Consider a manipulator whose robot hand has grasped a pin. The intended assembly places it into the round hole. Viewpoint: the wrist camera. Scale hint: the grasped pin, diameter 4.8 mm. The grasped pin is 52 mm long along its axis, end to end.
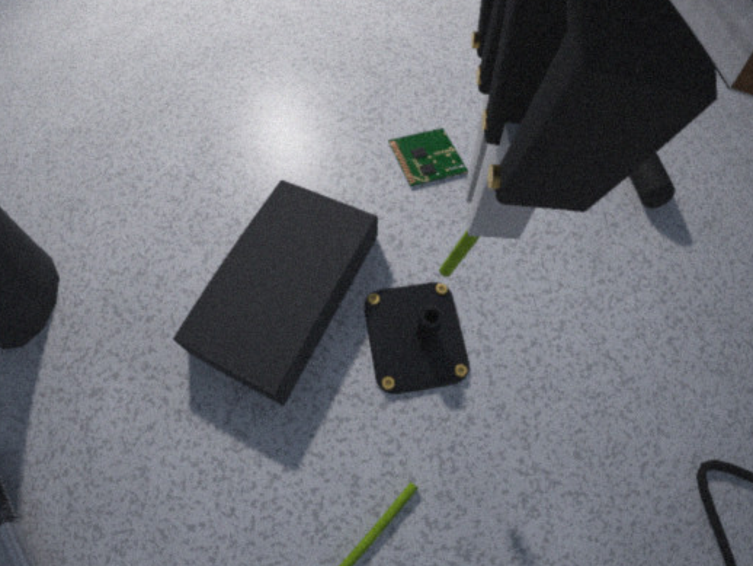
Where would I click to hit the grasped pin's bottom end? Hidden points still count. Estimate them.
(445, 271)
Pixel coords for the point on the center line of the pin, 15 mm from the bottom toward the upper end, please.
(458, 253)
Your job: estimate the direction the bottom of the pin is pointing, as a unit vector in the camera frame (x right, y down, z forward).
[-0.17, 0.39, 0.91]
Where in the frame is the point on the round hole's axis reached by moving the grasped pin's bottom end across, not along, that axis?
(444, 273)
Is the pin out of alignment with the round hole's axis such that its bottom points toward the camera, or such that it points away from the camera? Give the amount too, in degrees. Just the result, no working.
0°
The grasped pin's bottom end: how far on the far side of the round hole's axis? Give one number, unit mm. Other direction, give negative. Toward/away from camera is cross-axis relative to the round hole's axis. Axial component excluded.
+1.0
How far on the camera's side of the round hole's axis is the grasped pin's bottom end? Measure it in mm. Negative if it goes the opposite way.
-1.0
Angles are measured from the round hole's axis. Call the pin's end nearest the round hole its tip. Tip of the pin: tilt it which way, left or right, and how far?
10° to the right
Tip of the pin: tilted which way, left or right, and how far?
10° to the left
